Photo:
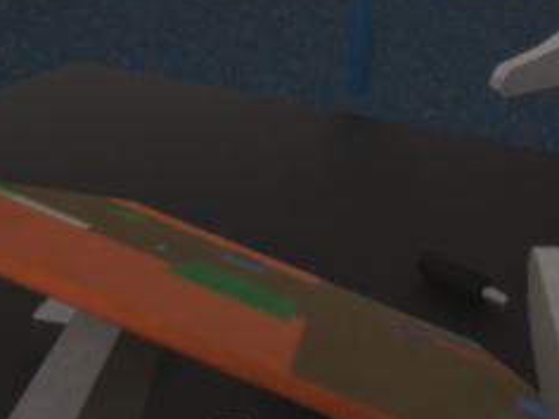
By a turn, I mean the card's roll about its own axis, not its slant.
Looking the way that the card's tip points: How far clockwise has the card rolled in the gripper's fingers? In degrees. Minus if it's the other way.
20
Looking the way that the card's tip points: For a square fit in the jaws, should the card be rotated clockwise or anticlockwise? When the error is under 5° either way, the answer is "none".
Anticlockwise
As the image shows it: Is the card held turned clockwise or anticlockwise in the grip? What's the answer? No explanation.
Clockwise
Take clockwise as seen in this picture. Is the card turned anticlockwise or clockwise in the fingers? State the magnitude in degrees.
Clockwise, 20°
